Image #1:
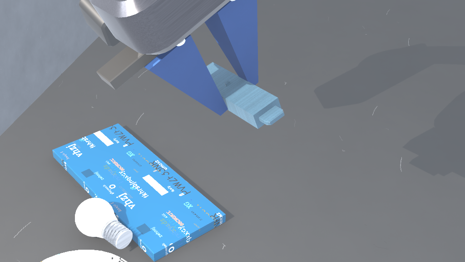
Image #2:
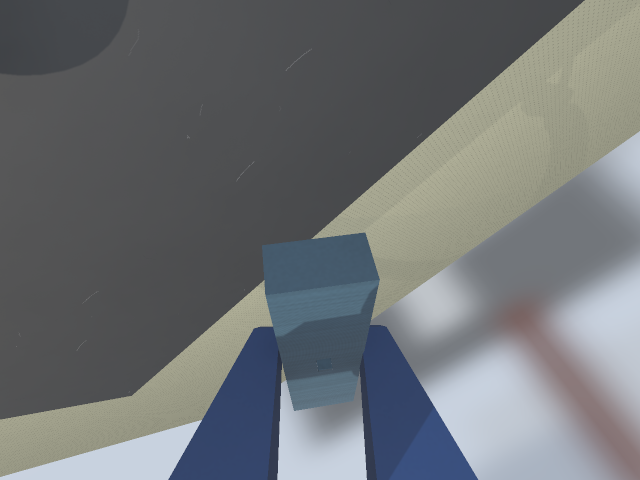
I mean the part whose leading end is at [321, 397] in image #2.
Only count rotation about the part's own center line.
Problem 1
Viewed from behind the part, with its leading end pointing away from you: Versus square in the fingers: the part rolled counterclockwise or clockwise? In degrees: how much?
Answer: 8 degrees counterclockwise
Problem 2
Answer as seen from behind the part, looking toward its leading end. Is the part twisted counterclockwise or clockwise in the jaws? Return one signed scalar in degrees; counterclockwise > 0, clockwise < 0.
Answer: 8
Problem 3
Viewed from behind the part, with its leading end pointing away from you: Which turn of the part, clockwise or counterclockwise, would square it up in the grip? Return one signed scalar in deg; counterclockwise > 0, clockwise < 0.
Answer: -8
